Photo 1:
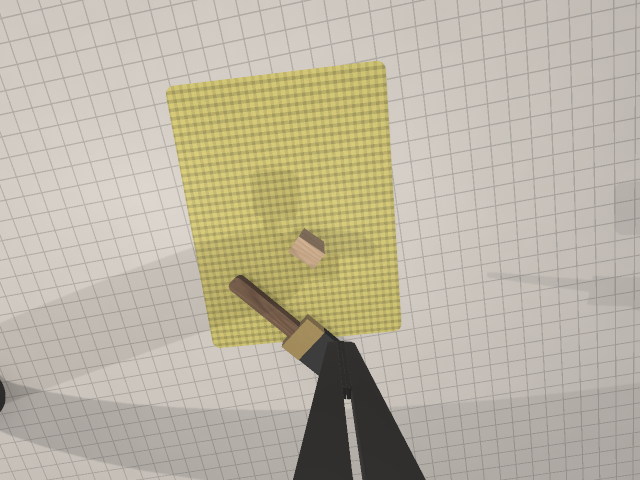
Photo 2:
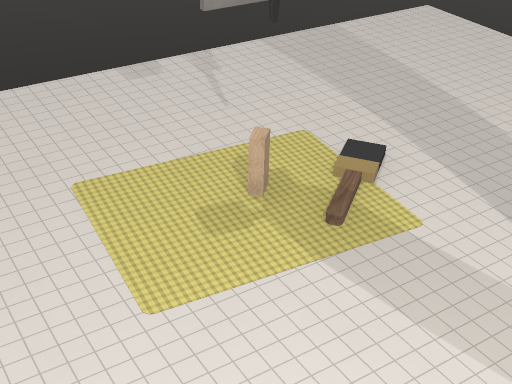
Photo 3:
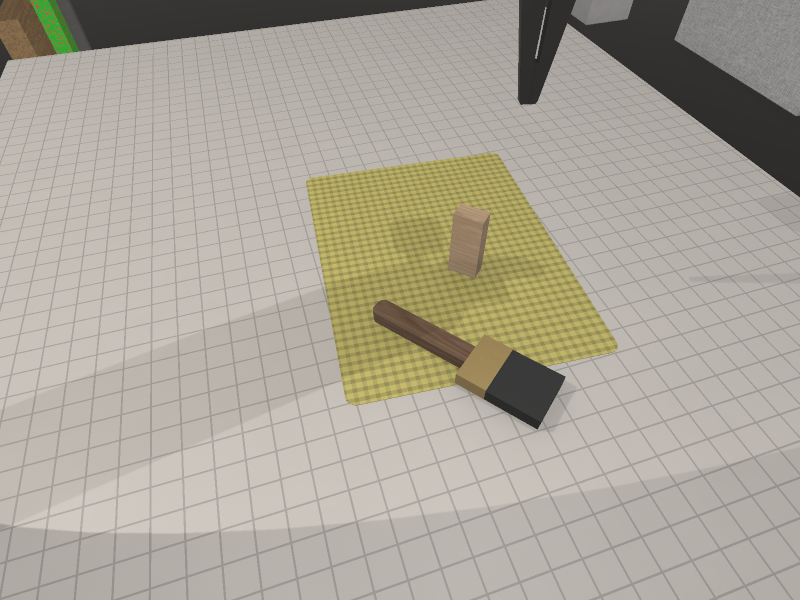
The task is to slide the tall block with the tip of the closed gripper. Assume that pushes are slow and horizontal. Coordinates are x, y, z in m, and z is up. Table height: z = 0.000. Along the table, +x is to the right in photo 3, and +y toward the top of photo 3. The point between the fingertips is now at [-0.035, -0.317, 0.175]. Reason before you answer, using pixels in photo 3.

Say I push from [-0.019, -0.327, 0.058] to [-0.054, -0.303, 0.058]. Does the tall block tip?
Center of mass: [468, 242]
Path: [521, 242] to [477, 224]
The push is 0.058 m up, and the edge of the base is 0.014 m past the center of mass.
Tipping takes table friction over about 0.2, and most tables have more.
Answer: Yes
